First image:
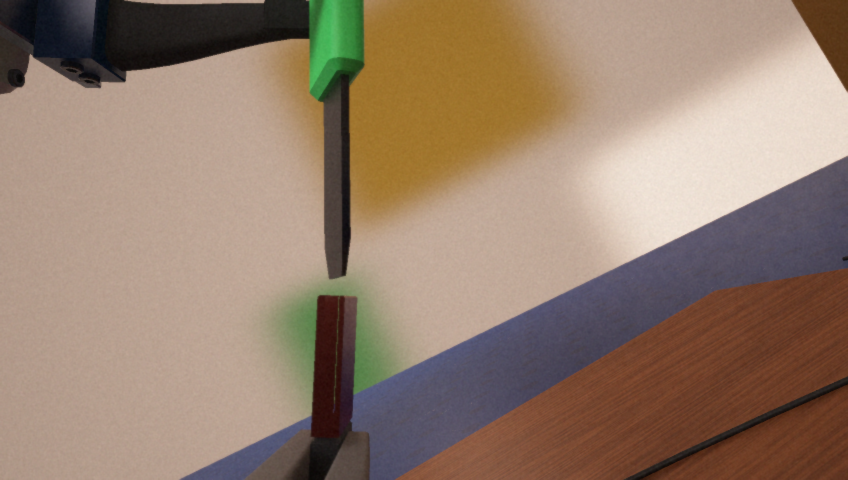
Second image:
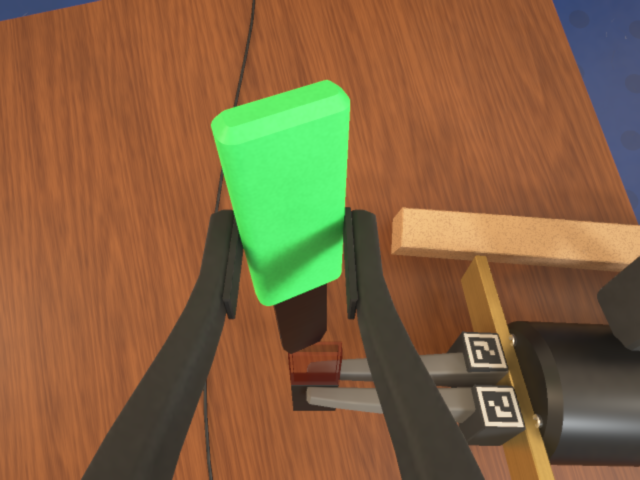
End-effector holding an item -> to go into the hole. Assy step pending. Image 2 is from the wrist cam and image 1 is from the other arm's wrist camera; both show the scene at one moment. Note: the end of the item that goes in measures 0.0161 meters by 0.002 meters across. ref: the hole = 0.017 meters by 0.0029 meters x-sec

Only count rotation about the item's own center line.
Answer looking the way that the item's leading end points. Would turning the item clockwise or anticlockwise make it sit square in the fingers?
clockwise
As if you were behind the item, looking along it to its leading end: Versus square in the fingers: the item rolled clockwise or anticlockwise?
anticlockwise
